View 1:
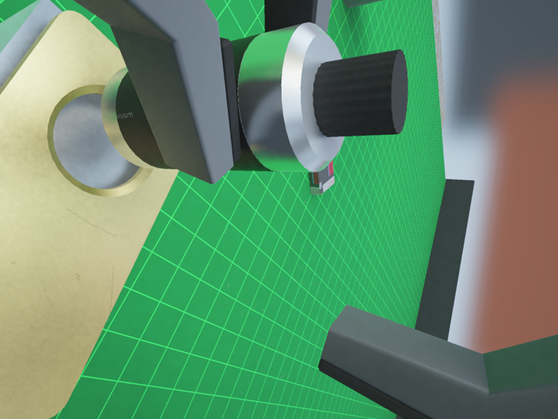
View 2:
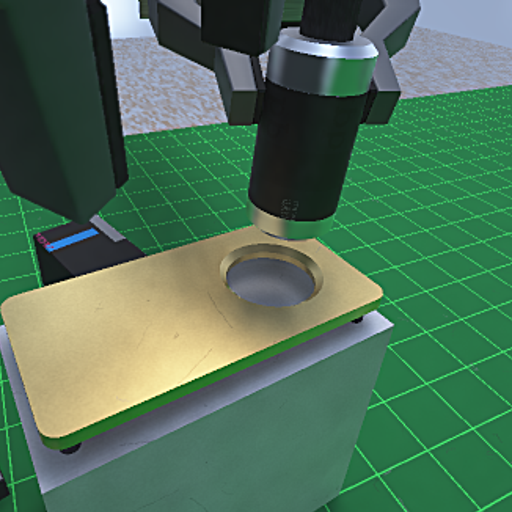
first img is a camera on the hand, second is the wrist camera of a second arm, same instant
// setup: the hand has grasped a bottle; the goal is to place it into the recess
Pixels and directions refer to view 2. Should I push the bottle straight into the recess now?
No. Tilt the bottle's tail end 3.4° to the left, pivoting on its leading end. Move the bottle 0.0027 m to the left and 0.0052 m toward the viewer. Then slide it straight in.
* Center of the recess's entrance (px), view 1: [110, 142]
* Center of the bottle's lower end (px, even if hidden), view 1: [144, 119]
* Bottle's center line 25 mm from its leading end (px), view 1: [219, 111]
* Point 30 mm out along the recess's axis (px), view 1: [180, 142]
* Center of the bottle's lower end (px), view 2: [287, 221]
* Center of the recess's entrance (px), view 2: [271, 272]
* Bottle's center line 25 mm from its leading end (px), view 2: [304, 138]
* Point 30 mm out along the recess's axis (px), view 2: [282, 180]
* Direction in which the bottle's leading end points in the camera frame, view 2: [-0.09, 0.83, 0.55]
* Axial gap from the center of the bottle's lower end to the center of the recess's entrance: 0.0150 m
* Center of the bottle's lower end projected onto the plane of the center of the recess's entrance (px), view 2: [281, 263]
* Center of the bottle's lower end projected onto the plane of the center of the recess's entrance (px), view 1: [113, 121]
